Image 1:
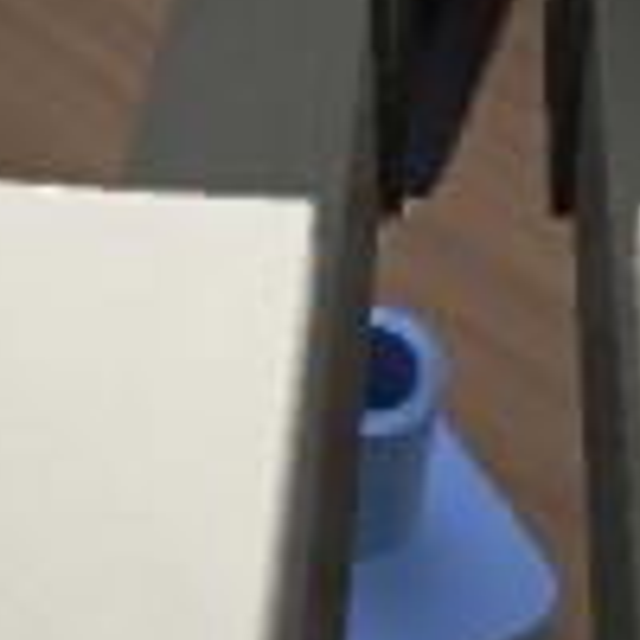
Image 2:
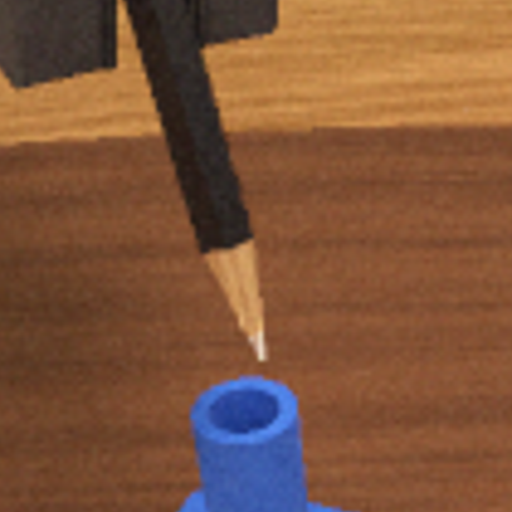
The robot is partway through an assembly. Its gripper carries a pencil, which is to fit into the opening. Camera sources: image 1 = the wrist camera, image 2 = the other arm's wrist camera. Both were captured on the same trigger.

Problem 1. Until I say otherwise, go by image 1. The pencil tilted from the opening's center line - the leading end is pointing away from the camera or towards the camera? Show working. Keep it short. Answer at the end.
If it were straight, the pencil would be seen about 32° from end-on
It's seen about 23° from end-on
Its upper end leans 32 - 23 = 9° towards the camera, so its leading end points away from the camera
So: away
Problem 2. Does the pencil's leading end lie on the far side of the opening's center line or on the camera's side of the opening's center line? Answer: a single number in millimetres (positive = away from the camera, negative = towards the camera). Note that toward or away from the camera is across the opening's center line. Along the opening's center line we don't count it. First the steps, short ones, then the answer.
Image 1: leading end at (380, 236), opening at (370, 369)
Image 2: leading end at (263, 359), opening at (244, 410)
Let g be the gap along the axis, d the offset away from image 1's camera, and s the offset to the right in image 1
s ≈ -0.1 mm
In image 1 it looks 13.8 mm out along the axis: 0.45 g + 0.89 d = 13.8
In image 2 it looks 6.5 mm out along the axis: 0.79 g - 0.56 d - 0.24 s = 6.5
Solving: g = 14.1 mm, d = 8.4 mm
So: 8.4
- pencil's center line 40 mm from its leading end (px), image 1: (443, 52)
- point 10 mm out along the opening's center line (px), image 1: (374, 325)
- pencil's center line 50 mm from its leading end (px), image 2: (159, 12)
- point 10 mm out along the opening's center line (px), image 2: (236, 354)
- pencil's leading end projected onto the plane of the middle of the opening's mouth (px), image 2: (272, 439)
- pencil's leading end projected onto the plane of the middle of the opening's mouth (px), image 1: (375, 302)
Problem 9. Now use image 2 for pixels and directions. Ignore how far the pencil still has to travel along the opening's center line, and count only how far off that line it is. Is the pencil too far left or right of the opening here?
right
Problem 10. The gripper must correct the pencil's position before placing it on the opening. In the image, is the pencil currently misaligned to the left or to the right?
To the right
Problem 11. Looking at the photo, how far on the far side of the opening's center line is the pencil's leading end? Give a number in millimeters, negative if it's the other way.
-7.6
